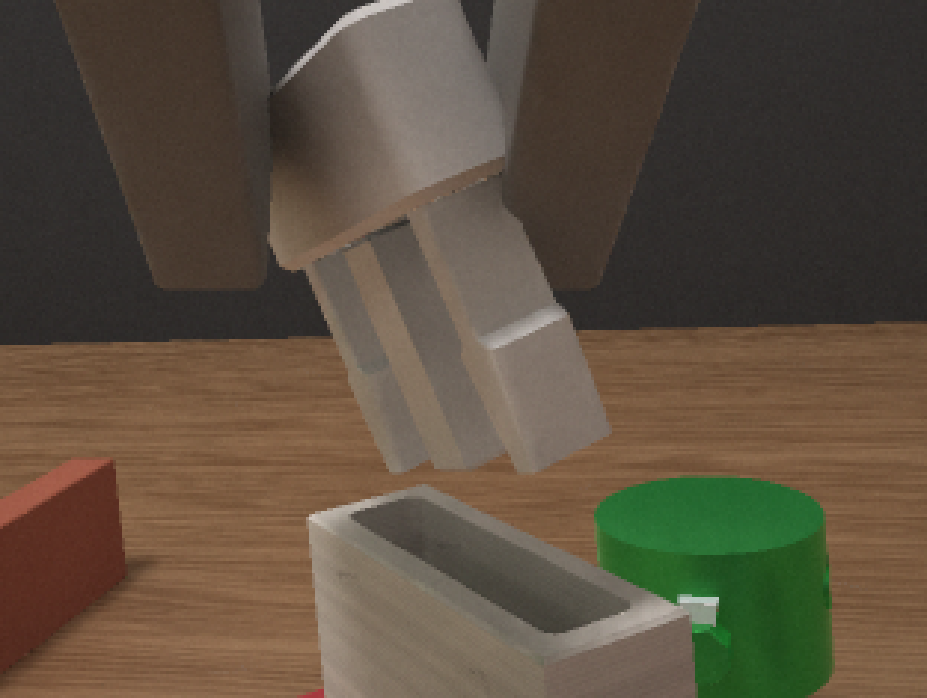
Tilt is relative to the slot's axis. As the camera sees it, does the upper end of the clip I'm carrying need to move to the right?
Yes
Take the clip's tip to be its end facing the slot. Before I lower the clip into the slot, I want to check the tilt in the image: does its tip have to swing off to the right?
No
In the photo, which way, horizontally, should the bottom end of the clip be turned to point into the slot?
Left
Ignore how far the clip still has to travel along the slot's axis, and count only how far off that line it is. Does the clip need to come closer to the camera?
No.
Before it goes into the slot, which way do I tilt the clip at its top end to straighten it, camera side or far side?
Camera side
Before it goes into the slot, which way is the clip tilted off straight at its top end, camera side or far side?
Far side
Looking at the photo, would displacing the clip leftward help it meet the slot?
Yes
